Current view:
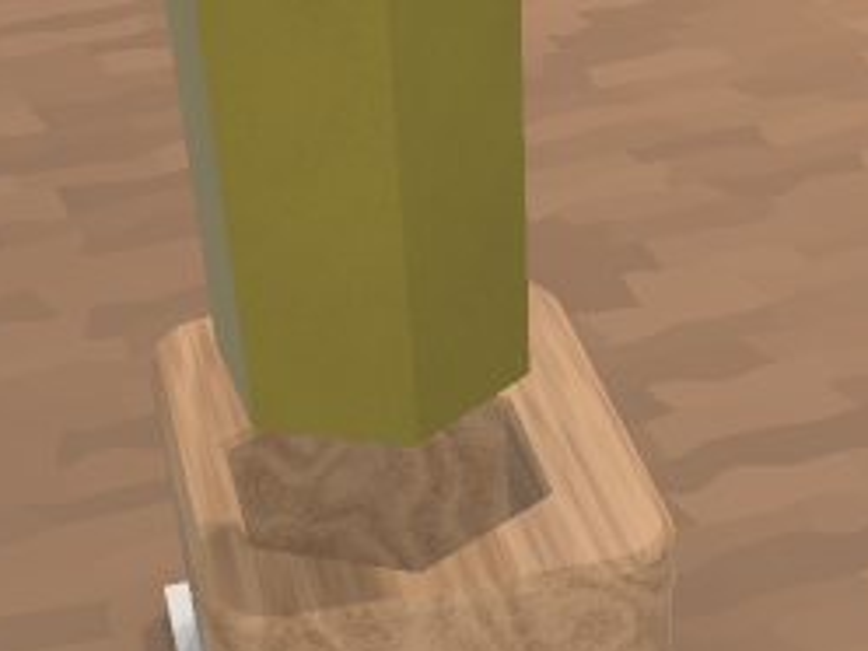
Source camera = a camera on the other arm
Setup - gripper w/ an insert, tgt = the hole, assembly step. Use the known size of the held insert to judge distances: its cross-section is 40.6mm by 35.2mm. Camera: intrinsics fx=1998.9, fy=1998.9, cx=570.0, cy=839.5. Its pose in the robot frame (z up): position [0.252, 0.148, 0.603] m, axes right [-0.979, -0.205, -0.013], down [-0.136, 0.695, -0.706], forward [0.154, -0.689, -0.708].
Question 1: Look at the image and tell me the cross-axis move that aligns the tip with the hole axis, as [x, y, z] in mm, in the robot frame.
[0.7, -2.4, 0.0]
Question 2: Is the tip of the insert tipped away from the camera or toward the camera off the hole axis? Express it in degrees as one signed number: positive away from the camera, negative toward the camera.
0
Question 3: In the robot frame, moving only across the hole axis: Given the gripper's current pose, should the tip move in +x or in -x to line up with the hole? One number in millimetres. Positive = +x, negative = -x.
1
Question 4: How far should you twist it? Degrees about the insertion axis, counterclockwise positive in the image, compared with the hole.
-5
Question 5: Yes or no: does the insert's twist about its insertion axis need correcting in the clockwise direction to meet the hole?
Yes
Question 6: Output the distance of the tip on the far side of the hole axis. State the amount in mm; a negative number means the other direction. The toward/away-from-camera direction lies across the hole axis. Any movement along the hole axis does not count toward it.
-2
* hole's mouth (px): (382, 468)
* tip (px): (371, 366)
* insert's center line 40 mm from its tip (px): (344, 54)
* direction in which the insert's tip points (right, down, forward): [0.01, 0.70, 0.71]
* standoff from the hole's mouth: 17 mm
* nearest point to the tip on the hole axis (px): (371, 355)
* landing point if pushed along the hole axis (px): (382, 479)
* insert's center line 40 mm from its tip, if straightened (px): (342, 54)
